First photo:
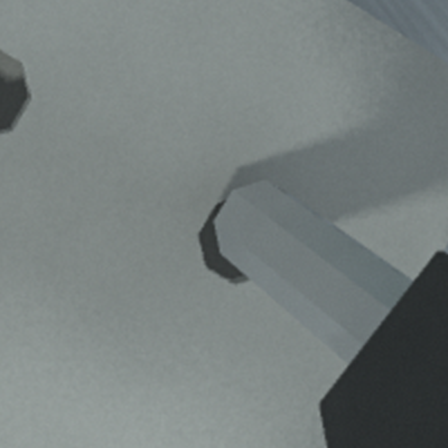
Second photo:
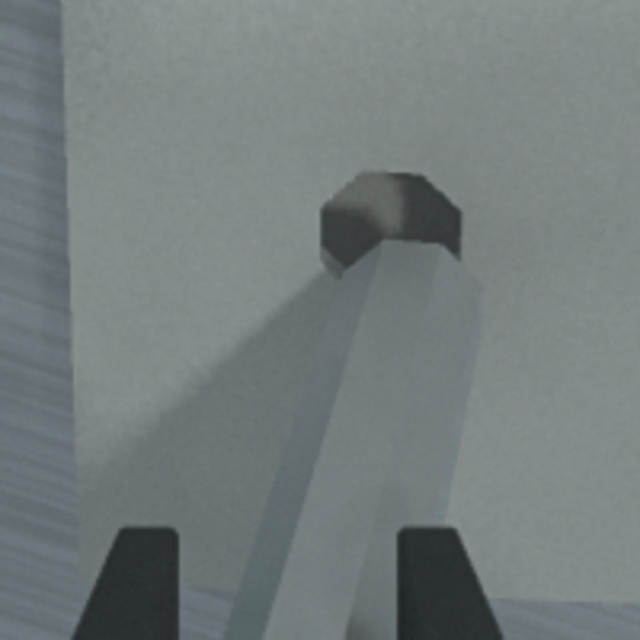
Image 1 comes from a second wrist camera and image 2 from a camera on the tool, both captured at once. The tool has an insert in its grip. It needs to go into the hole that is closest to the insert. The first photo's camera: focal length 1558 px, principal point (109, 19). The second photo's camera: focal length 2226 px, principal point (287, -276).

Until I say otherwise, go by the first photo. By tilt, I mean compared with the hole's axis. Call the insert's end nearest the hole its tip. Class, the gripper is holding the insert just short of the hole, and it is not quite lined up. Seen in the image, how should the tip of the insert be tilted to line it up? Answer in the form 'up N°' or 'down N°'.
down 5.6°
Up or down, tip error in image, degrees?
Up 5.6°
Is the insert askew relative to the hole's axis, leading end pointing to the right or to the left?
Left
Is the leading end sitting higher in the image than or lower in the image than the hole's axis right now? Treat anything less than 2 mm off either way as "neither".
Higher
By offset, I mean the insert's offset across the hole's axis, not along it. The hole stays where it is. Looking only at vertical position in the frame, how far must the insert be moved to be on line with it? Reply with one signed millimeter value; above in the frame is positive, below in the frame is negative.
-3.8 mm
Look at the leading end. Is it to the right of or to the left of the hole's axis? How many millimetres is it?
0.1 mm left
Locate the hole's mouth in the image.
(242, 239)
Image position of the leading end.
(256, 223)
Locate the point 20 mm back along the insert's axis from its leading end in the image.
(317, 271)
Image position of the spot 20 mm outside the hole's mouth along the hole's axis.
(289, 274)
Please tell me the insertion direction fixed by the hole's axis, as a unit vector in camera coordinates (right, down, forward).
[-0.23, -0.10, 0.97]
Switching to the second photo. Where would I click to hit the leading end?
(412, 305)
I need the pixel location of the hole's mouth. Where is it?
(390, 237)
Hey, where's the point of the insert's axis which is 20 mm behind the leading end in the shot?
(379, 427)
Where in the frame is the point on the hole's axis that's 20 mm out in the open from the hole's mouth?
(387, 359)
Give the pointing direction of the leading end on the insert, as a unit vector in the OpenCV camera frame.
[0.18, -0.25, 0.95]
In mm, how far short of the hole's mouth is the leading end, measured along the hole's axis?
6.2 mm
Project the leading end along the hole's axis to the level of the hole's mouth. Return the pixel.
(412, 269)
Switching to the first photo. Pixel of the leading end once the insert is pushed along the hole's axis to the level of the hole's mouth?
(242, 214)
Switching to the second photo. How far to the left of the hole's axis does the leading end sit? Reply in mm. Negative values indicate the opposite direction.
-2.0
